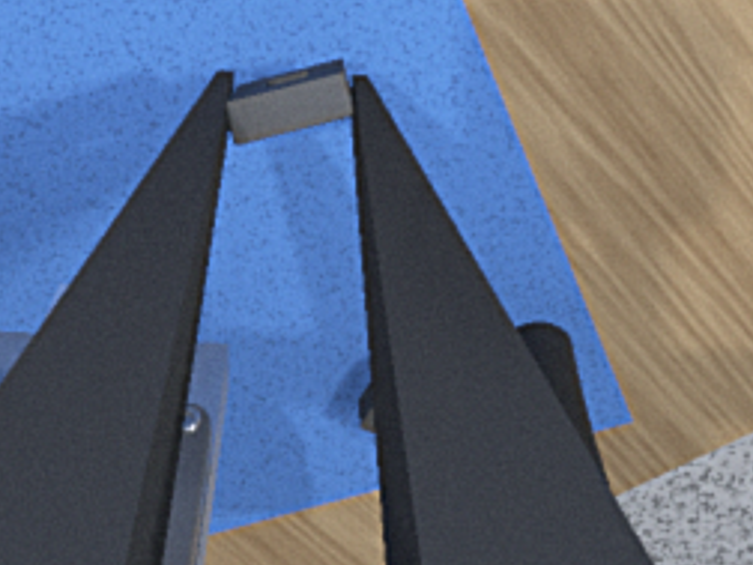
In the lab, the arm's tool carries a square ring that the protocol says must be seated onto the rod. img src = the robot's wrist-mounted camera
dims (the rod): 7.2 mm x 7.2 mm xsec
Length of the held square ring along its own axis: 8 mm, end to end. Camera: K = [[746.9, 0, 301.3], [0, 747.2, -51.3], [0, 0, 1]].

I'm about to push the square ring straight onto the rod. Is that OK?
No. Tilt the square ring's tail end 13° right and 25° closer to the camera, pivoting on its leading end. Move the square ring 43 mm left and 12 mm closer to the camera. Then guide it straight on.

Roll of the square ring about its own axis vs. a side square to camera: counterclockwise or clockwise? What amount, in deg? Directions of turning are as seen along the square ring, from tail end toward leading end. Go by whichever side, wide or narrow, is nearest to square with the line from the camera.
6° clockwise

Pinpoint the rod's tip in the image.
[72, 299]

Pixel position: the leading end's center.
[297, 119]

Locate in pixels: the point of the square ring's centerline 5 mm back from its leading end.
[291, 94]

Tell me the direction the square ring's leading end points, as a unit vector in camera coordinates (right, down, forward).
[0.25, 0.97, -0.04]

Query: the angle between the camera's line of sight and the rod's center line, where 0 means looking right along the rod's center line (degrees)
46

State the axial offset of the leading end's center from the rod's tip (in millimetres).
28

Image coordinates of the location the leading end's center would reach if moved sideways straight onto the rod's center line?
[61, 172]

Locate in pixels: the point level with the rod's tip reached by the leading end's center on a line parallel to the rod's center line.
[292, 234]
